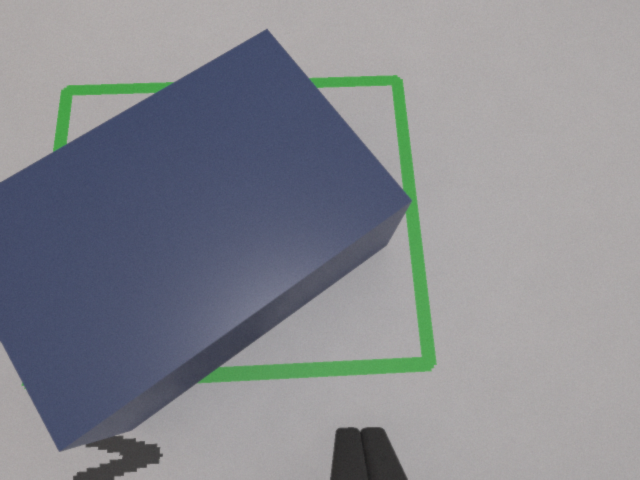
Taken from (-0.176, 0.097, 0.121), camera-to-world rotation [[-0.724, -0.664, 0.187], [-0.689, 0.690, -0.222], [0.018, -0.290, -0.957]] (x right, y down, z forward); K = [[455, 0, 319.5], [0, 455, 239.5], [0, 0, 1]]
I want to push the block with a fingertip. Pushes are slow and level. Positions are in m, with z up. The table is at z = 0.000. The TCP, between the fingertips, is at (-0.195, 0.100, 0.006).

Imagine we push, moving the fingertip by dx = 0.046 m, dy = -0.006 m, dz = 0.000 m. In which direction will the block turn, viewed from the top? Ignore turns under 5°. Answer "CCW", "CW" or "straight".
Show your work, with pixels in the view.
The push goes from (359, 444) to (240, 290).
In the view, it goes mostly up.
The center of mass is at (197, 234). Projected to the push's height, it's at (207, 246).
The push's line passes through the center of mass.
Pushing up, through the center of mass, slides it with almost no turn.
Answer: straight

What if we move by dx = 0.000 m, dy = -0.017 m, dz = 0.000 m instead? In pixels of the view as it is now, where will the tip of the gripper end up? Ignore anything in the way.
(407, 387)

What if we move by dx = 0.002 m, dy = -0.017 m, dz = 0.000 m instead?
(400, 383)

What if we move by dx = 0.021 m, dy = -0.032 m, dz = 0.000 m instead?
(382, 284)

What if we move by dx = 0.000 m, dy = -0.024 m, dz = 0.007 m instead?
(432, 366)

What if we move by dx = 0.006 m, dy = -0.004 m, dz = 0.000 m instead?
(350, 411)
